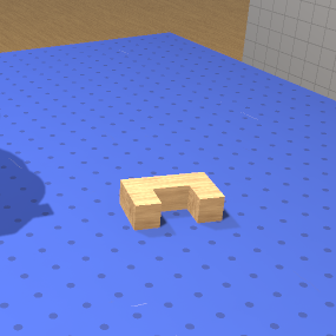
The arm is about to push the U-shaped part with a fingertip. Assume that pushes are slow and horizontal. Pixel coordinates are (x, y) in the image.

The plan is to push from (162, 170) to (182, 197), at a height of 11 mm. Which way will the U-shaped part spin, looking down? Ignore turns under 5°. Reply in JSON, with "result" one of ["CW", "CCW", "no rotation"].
{"result": "CW"}
